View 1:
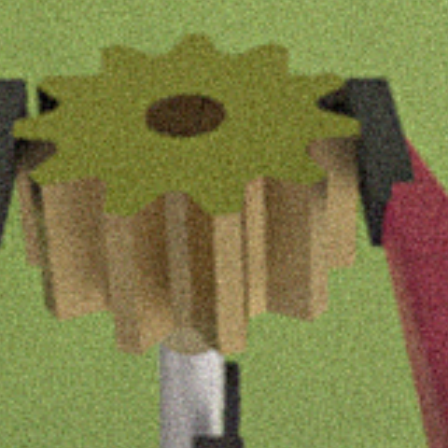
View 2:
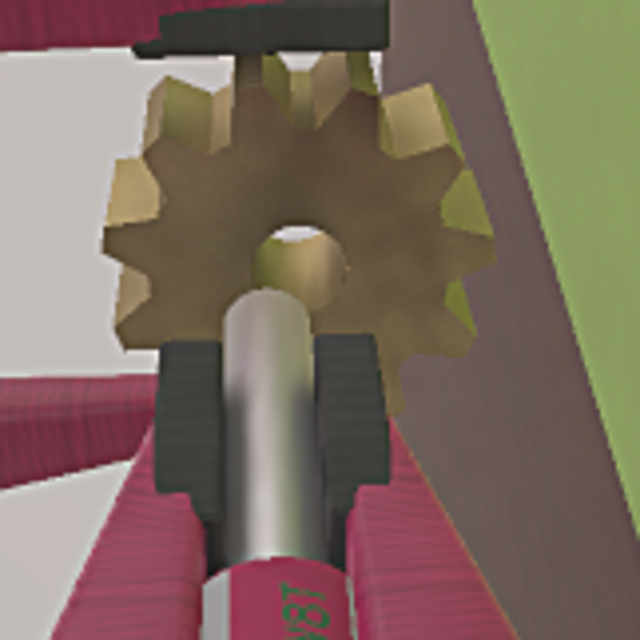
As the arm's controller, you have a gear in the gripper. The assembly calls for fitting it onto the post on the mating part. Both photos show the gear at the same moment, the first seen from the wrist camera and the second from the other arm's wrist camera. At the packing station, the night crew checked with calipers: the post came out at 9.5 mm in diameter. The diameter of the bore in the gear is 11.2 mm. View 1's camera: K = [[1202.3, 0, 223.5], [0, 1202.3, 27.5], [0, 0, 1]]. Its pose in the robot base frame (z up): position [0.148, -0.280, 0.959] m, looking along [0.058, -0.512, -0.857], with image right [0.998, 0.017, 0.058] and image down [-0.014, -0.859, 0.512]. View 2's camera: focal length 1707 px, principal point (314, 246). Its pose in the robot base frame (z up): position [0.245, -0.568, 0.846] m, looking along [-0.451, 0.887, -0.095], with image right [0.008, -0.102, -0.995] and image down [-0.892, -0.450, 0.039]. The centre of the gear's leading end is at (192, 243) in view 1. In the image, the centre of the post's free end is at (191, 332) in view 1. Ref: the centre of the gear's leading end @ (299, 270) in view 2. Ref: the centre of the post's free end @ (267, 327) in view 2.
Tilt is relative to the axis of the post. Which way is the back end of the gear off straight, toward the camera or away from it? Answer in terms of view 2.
Away from the camera, by 3°.

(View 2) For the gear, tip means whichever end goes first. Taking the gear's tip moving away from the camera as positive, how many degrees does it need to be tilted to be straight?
3°

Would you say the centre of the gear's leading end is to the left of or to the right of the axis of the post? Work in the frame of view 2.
Right

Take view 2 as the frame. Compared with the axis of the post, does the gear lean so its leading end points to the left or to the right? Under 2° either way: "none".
none

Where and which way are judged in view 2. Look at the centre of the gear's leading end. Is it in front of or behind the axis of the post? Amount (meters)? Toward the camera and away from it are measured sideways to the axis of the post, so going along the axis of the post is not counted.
0.000 m

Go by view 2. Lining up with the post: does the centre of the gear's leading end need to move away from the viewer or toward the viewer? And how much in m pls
0.000 m

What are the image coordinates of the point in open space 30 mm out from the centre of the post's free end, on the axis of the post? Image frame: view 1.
(191, 156)

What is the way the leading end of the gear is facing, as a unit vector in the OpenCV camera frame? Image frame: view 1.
[0.03, 0.89, 0.46]

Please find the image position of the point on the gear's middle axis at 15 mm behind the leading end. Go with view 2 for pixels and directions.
(294, 219)

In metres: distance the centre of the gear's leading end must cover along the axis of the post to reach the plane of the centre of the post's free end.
0.013 m

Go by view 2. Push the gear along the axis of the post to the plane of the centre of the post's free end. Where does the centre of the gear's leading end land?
(303, 324)

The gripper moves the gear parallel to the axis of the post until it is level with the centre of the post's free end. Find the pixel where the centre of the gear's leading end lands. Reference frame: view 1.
(192, 313)

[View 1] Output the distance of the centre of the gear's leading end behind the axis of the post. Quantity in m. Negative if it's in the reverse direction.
0.004

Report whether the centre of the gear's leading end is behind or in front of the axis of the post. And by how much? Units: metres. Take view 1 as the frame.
0.004 m behind

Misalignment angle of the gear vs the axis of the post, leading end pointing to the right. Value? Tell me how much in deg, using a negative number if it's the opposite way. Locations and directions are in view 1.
3

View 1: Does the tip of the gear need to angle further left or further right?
Further left
